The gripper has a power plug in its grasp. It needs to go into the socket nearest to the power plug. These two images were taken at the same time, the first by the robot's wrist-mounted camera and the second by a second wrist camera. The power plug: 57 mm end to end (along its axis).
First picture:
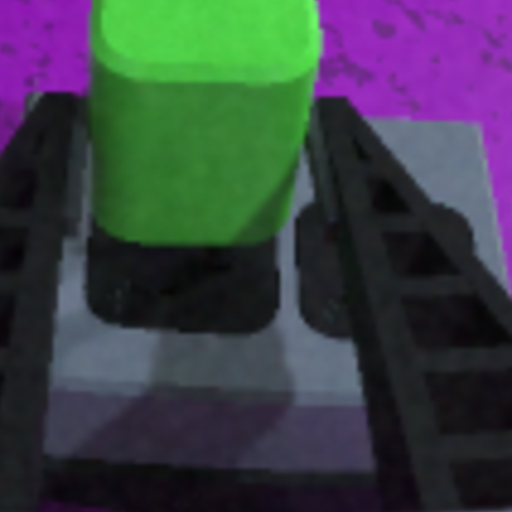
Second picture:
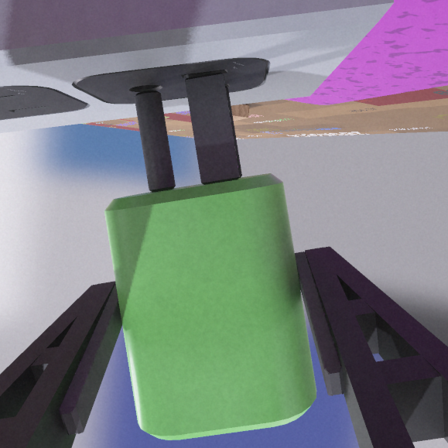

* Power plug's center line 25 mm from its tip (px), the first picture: (192, 161)
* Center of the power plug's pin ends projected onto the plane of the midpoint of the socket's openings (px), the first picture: (182, 257)
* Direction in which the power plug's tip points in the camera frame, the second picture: [-0.16, -0.99, 0.00]
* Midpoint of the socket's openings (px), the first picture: (183, 257)
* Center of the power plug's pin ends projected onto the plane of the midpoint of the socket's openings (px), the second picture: (179, 84)
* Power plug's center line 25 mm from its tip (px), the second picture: (201, 226)
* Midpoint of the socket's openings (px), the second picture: (178, 84)
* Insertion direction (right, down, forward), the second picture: [-0.12, -0.99, 0.00]
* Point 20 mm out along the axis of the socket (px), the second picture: (192, 196)

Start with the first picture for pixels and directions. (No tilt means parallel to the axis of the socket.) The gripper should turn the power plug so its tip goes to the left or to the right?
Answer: So the tip goes to the left.

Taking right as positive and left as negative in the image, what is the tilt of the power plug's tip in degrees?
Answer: 2°
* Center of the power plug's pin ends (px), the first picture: (183, 255)

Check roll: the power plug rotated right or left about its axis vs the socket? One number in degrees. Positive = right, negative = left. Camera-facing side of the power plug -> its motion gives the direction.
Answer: 2
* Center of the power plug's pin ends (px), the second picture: (179, 87)

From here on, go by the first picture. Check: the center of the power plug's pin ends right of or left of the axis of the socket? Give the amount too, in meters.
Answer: 0.000 m
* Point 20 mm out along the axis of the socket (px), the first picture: (195, 184)
